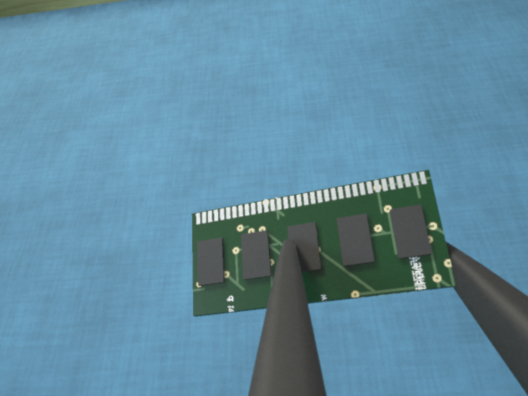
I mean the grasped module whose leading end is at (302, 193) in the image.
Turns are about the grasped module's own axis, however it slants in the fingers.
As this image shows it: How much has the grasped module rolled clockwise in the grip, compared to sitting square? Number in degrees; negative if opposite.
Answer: -18
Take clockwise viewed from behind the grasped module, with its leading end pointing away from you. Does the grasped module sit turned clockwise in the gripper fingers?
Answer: No
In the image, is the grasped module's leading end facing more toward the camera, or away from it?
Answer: Away
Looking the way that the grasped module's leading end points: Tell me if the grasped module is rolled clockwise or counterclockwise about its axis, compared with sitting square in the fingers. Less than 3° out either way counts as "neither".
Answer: Counterclockwise
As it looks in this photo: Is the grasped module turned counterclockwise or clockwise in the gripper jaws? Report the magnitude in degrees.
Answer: 18° counterclockwise
